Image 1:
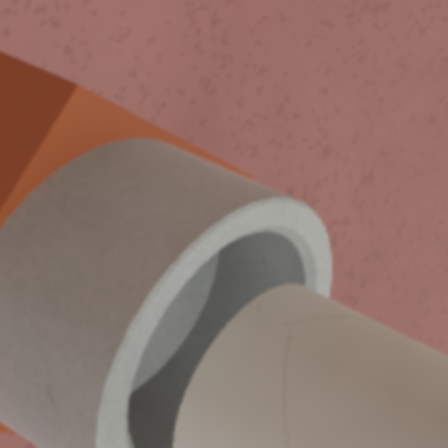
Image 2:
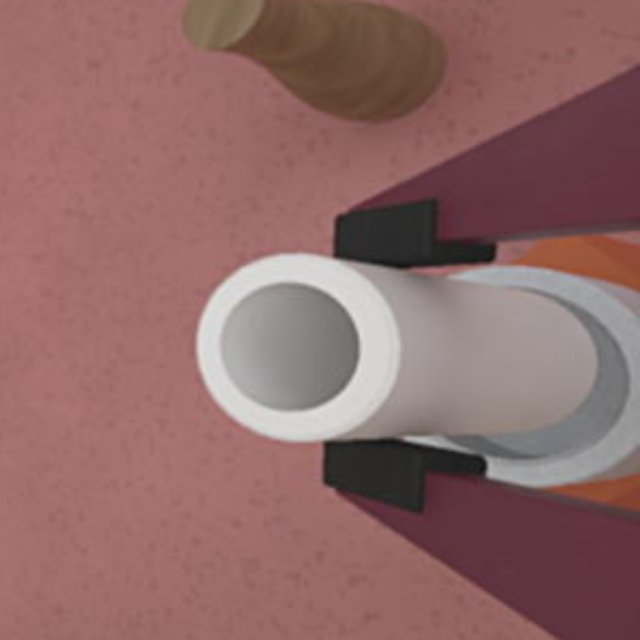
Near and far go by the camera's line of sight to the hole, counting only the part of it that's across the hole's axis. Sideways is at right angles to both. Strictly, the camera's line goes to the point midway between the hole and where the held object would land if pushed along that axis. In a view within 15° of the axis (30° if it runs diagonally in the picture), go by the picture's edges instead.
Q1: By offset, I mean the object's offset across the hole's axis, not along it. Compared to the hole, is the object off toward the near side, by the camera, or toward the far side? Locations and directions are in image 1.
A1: Toward the far side, 2 mm.

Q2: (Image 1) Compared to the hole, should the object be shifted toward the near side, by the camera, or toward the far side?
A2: Toward the near side, 2 mm.

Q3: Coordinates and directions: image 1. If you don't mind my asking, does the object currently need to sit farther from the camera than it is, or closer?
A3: closer

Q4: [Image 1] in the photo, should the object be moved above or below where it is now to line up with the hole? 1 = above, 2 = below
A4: 1
